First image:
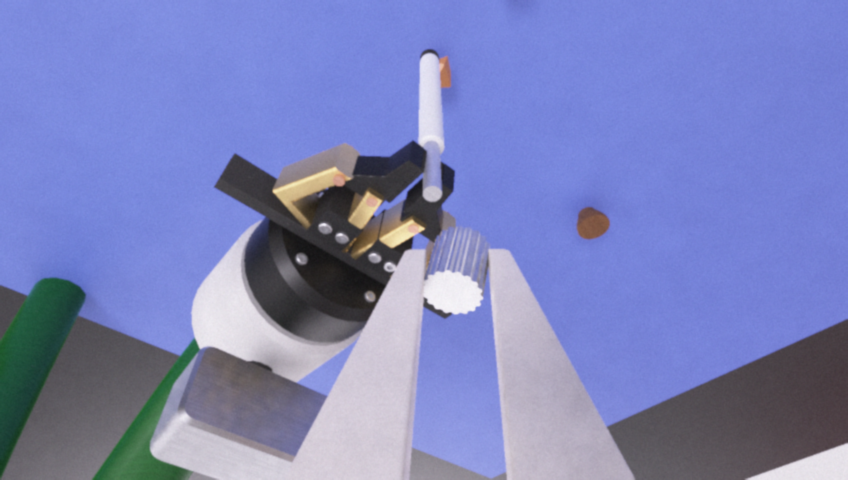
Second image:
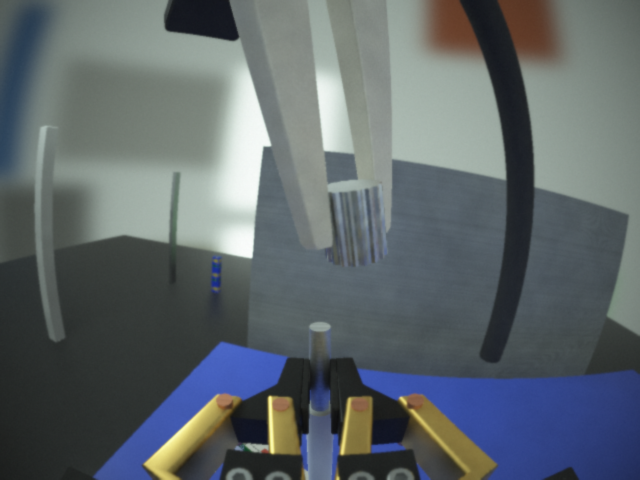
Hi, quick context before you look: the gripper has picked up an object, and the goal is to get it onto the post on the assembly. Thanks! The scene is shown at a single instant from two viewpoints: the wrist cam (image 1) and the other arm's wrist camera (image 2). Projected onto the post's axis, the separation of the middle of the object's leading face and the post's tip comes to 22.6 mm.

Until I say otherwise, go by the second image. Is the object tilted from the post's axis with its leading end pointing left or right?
right

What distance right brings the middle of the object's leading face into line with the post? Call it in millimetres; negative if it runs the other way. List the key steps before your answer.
Leading end at (356, 253), post at (320, 326)
Gap along the axis ≈ 22.6 mm
Pushed straight on, it lands at (354, 323)
Its miss has a component of 34.3 px right
Scale that way ≈ 3.23 px/mm
Offset = 34.3 / 3.23 = 10.6 mm
Answer: -10.6

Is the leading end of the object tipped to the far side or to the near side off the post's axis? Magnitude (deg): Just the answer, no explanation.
far side, 10°

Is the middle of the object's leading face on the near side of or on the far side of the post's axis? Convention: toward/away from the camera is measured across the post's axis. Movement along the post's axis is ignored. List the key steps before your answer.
The second image: leading end at (356, 253), post at (320, 326)
The first image: leading end at (462, 247), post at (432, 193)
Let g be the gap along the axis, d the offset away from the second image's camera, and s the offset to the right in the second image
s ≈ 10.6 mm
In the second image it looks 21.0 mm out along the axis: 0.89 g + 0.45 d - 0.03 s = 21.0
In the first image it looks 17.4 mm out along the axis: 0.56 g - 0.59 d + 0.58 s = 17.4
Solving: g = 22.7 mm, d = 2.5 mm
Answer: far side
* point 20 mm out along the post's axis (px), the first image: (433, 229)
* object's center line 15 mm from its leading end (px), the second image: (351, 203)
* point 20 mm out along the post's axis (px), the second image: (320, 263)
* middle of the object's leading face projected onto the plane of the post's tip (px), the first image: (459, 206)

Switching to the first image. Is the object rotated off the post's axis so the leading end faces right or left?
right

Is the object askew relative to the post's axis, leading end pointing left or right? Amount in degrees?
right, 12°

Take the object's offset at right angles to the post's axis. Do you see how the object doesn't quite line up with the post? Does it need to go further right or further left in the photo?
It needs to go further left.

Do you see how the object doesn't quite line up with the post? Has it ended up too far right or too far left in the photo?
It's ended up too far right.
